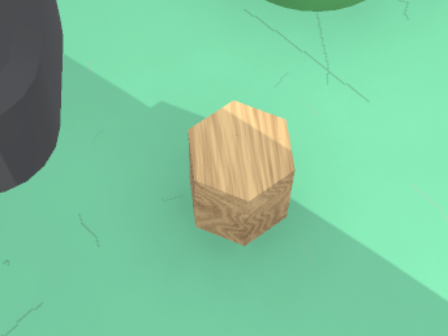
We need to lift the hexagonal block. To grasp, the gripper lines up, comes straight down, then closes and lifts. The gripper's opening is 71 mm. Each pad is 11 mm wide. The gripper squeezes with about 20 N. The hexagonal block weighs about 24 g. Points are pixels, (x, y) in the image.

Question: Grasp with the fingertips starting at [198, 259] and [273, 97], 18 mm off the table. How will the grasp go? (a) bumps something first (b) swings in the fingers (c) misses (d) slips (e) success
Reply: e
